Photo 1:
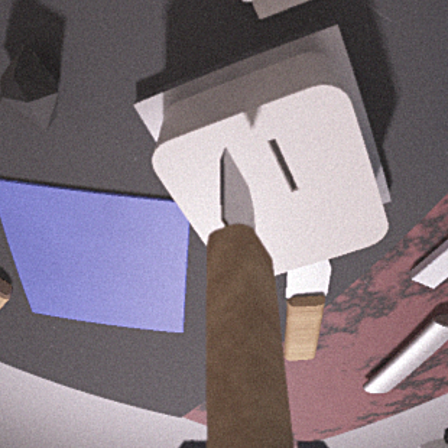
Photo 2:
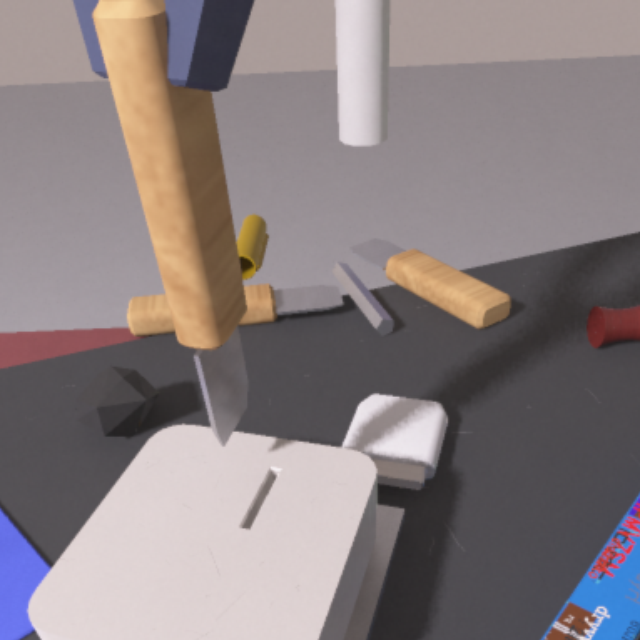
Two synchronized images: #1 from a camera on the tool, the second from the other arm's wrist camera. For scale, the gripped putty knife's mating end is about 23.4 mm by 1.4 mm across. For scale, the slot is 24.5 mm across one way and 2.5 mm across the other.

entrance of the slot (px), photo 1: x=284, y=166
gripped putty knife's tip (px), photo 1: x=237, y=167
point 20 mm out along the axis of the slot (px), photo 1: x=289, y=203
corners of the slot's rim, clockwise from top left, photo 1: x=268, y=141, x=275, y=139, x=298, y=188, x=292, y=190
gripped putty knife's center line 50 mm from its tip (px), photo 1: x=243, y=299
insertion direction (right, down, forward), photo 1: [-0.04, -0.56, 0.83]
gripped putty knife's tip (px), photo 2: x=235, y=425
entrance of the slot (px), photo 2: x=261, y=496
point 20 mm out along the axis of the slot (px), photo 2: x=252, y=442
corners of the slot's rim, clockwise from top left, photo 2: x=271, y=468, x=279, y=469, x=249, y=527, x=241, y=526
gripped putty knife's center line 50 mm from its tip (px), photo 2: x=201, y=265
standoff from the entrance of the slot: 12.3 mm
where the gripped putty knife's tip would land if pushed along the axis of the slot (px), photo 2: x=240, y=457
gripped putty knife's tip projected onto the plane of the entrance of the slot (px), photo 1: x=237, y=146

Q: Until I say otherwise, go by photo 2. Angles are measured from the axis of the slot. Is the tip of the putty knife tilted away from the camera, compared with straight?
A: Yes

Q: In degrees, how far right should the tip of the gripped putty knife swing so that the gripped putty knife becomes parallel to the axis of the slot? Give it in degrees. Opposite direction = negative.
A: -1.5

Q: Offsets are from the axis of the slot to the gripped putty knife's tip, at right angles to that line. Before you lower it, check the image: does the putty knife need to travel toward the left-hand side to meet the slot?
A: No

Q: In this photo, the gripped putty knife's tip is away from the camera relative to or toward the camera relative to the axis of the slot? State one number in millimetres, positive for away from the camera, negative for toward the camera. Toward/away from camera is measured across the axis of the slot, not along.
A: 18.6

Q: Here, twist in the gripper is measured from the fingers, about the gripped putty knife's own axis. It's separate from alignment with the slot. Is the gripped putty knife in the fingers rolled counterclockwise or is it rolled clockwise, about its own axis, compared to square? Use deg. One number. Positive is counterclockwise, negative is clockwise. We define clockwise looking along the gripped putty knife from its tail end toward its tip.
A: 21.6

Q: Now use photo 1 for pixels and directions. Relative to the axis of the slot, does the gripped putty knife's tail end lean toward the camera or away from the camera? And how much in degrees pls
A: away, 3.2 degrees
